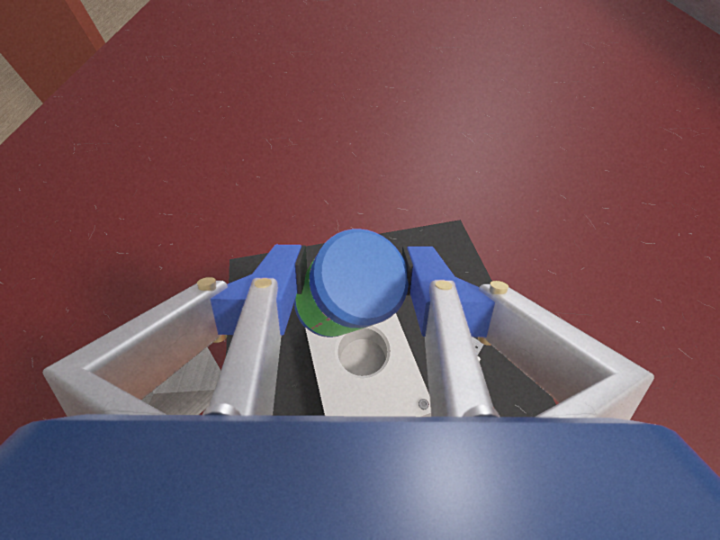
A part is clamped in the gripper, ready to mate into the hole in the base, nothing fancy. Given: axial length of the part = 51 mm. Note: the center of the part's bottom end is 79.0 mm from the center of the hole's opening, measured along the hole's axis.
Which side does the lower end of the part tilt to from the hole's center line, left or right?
Left
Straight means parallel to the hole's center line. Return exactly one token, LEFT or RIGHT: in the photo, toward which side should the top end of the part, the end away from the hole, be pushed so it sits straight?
LEFT
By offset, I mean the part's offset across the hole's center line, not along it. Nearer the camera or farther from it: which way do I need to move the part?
Farther from it.
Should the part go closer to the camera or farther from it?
Farther
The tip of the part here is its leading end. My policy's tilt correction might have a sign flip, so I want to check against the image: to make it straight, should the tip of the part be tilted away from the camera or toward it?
The tip should be tilted toward the camera.
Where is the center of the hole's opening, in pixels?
(362, 349)
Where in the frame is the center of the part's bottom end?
(328, 302)
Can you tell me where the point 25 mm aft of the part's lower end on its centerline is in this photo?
(343, 290)
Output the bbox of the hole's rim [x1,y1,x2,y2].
[337, 326, 387, 375]
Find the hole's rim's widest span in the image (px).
50
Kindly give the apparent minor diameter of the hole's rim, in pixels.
48
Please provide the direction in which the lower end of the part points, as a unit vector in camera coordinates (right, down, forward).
[-0.31, 0.28, 0.91]
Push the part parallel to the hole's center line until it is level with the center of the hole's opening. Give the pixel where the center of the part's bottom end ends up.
(341, 359)
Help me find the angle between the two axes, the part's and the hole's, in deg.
26
